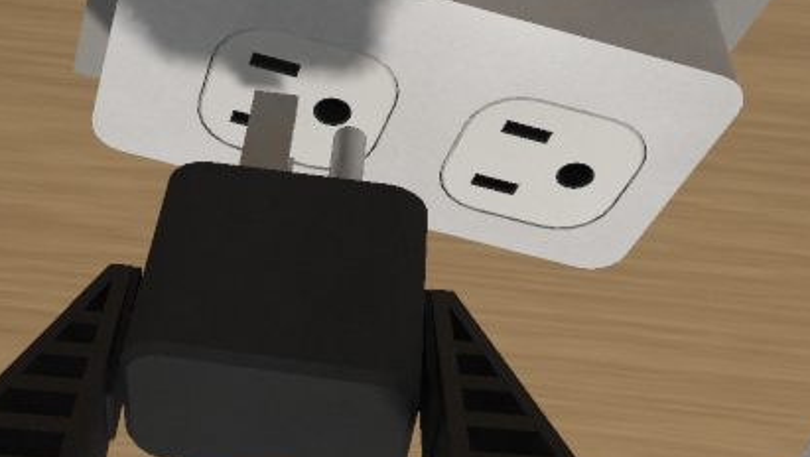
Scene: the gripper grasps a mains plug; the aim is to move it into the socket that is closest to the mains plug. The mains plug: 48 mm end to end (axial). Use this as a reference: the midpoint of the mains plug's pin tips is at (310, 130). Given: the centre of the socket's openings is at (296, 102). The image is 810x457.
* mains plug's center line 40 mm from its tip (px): (273, 364)
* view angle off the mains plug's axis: 45 degrees
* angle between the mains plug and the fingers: 9 degrees
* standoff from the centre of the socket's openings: 11 mm
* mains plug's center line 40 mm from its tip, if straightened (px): (285, 365)
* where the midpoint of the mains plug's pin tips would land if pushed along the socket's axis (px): (315, 82)
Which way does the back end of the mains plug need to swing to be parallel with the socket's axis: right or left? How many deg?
right, 2 degrees
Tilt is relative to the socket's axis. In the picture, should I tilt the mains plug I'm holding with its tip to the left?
Yes
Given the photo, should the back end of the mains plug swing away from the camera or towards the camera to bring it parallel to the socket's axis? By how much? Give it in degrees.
0 degrees
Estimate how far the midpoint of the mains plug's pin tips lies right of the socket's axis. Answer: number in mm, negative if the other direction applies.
3
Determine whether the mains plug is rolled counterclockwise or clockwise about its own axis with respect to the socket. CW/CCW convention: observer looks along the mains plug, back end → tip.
counterclockwise
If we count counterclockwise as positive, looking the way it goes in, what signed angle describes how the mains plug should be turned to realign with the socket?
-13°
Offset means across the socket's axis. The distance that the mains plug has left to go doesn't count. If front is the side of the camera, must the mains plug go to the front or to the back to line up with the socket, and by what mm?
To the back, 5 mm.
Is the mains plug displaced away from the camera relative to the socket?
No
